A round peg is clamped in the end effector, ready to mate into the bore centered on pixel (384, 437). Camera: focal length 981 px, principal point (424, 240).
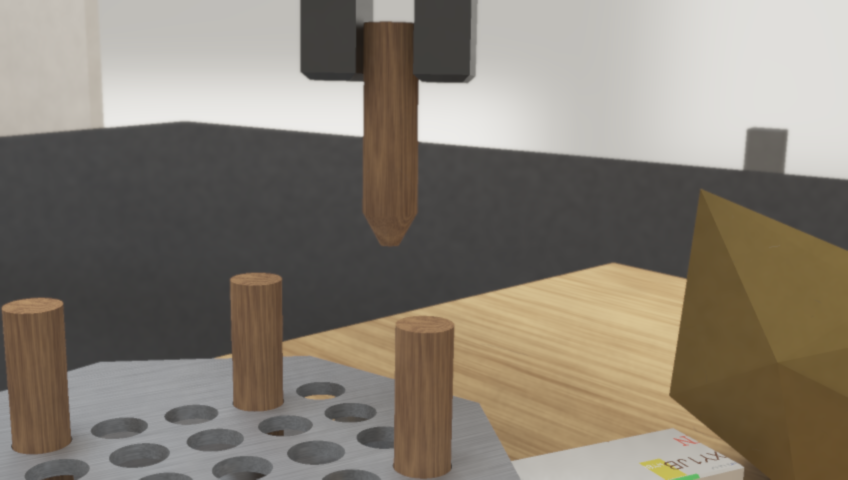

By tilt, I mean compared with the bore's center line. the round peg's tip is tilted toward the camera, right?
yes
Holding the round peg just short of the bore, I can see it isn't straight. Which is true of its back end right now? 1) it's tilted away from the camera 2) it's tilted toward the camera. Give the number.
1
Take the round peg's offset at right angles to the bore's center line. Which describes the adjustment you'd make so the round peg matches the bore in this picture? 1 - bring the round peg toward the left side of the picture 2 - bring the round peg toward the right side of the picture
1
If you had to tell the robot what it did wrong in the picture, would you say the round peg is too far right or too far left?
I'd say it's too far right.
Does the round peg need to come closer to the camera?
Yes.
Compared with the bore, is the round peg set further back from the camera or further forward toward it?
Further back
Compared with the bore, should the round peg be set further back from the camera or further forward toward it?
Further forward
